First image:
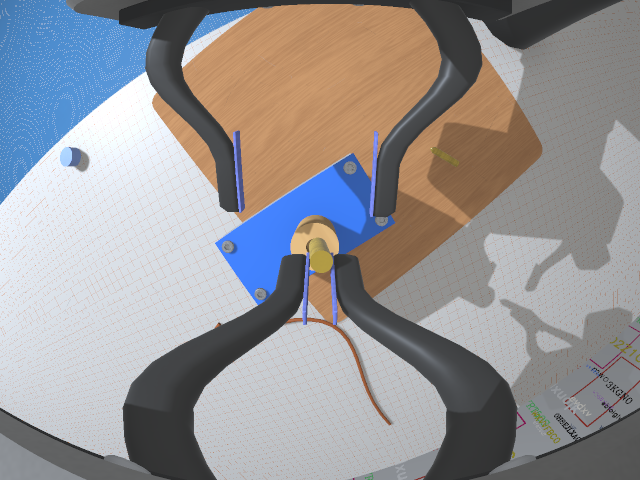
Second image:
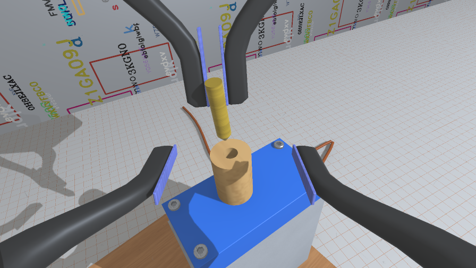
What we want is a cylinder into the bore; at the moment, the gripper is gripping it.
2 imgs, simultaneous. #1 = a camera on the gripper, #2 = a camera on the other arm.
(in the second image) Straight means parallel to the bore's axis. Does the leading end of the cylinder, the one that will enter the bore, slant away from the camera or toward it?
away
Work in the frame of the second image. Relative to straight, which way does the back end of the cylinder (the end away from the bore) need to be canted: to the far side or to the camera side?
Far side
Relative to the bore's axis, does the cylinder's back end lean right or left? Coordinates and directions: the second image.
left
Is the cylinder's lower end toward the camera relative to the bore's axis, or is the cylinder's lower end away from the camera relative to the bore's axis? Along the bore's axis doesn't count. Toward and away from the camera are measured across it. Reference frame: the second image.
toward
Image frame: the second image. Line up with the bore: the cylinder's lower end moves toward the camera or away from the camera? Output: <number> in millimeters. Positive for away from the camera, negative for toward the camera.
3.5
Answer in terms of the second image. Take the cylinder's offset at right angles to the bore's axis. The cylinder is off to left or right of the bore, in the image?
Left
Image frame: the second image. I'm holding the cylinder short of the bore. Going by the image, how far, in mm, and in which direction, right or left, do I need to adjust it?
1.5 mm, right
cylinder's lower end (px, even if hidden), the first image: [317, 244]
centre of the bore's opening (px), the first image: [314, 247]
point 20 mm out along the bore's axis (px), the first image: [313, 259]
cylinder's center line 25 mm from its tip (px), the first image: [320, 258]
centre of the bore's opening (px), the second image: [230, 153]
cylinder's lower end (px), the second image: [225, 139]
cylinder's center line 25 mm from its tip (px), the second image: [215, 92]
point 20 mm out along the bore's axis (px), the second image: [226, 120]
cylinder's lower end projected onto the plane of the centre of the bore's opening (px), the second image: [228, 158]
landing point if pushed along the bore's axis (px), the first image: [317, 238]
